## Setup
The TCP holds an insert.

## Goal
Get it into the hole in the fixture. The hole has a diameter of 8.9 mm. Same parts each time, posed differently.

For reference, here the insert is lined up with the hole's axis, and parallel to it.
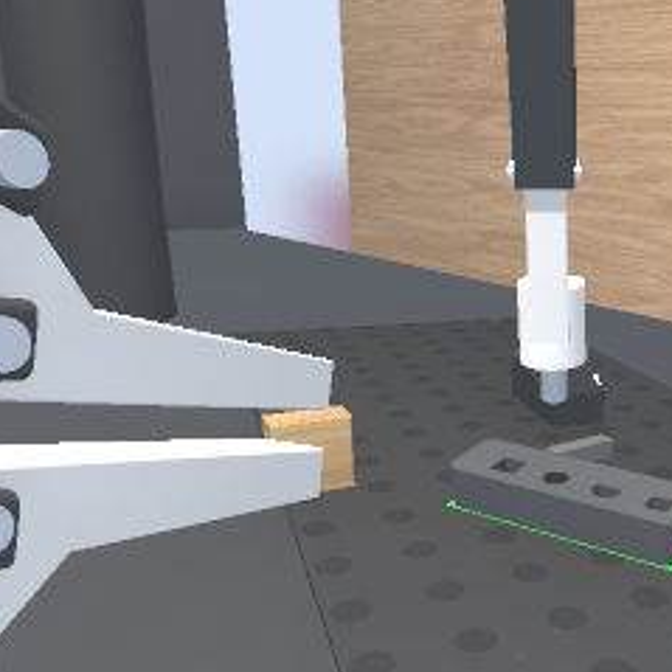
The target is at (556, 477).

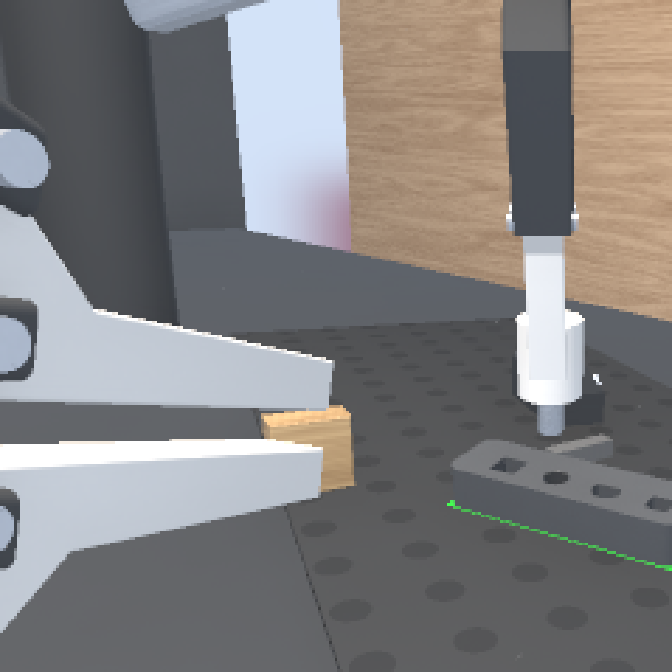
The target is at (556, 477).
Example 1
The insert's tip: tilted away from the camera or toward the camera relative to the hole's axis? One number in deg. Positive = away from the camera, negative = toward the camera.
0
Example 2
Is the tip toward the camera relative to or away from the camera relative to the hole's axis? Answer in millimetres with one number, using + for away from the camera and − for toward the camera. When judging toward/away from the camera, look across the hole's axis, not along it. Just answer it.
0.2
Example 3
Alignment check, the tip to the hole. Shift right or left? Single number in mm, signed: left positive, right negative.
-1.3
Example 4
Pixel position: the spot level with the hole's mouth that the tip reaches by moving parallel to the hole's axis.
(552, 477)

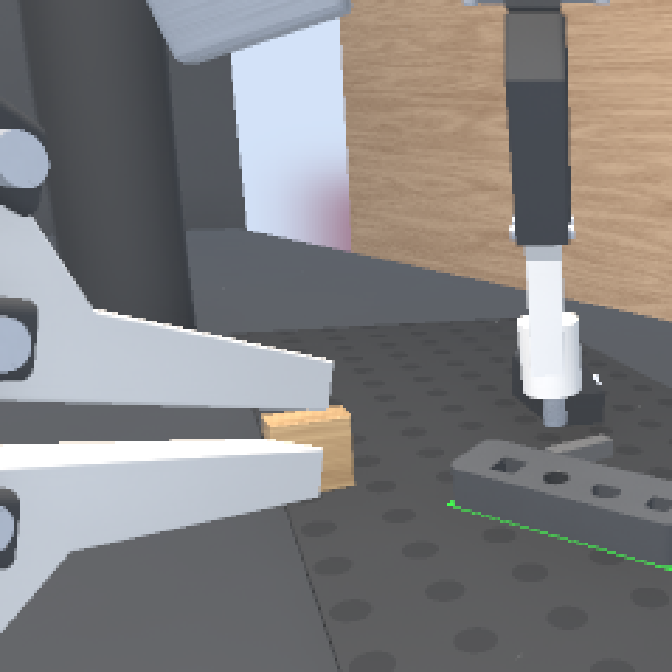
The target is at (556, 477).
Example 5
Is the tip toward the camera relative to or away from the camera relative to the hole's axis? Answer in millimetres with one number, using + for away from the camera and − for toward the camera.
20.5
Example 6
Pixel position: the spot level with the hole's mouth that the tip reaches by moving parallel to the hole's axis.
(556, 451)

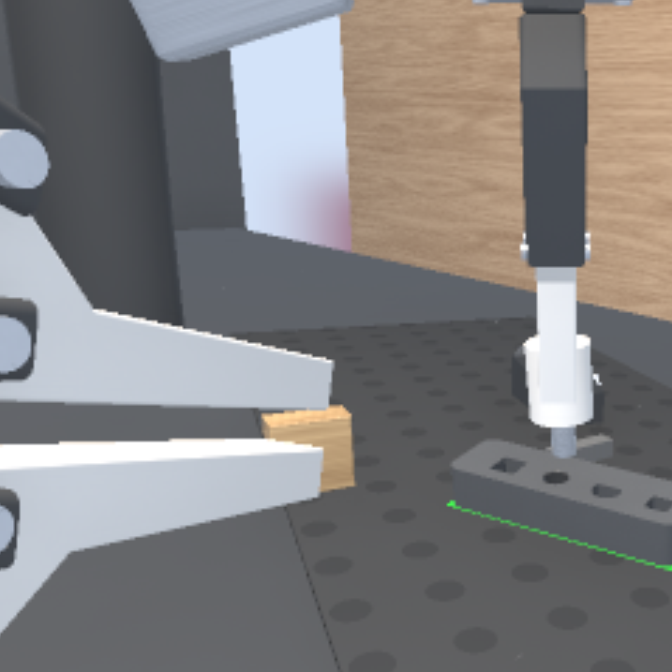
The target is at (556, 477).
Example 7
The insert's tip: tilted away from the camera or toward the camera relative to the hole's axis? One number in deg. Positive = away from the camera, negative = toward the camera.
-2
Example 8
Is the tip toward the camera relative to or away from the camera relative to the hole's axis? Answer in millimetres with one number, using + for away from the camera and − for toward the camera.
-1.1
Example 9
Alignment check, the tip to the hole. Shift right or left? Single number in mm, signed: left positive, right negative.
3.0
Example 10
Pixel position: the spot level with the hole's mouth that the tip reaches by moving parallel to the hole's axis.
(565, 478)

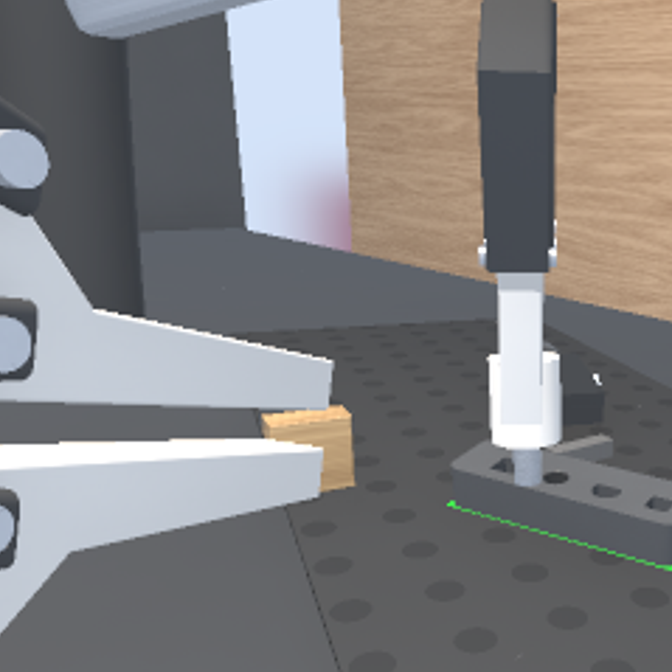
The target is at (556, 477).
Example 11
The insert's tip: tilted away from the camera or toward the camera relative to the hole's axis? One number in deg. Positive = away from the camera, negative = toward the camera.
-10
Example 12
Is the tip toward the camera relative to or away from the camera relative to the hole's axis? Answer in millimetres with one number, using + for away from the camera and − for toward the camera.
-25.8
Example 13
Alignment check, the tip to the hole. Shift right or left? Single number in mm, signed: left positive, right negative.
-9.2
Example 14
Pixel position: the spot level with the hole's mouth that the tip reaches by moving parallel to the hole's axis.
(529, 517)
